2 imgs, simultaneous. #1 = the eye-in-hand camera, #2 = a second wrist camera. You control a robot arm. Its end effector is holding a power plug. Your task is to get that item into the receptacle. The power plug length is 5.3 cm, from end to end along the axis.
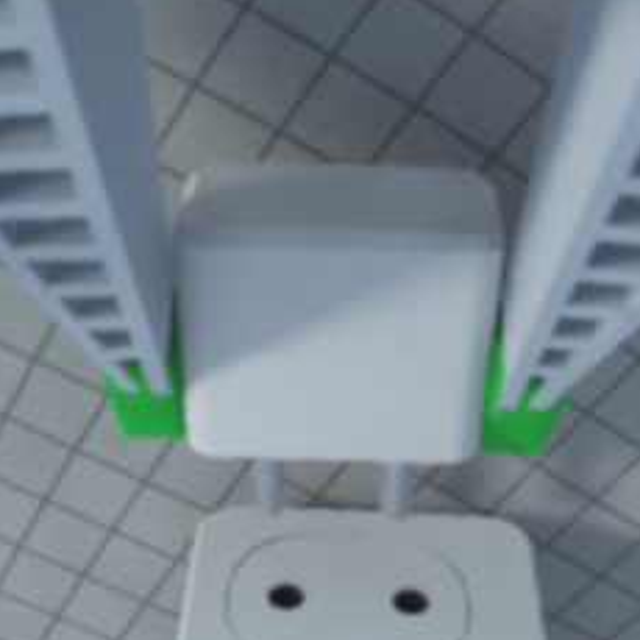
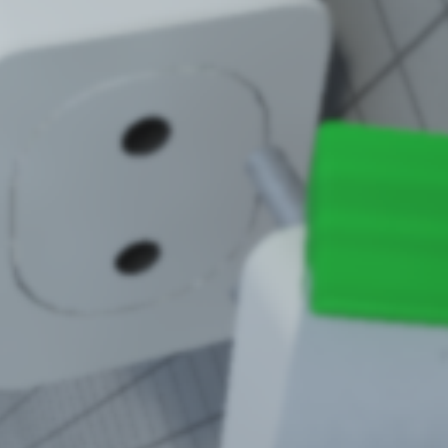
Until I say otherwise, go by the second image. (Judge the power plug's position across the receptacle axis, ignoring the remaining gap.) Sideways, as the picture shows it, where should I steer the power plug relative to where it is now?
Further left
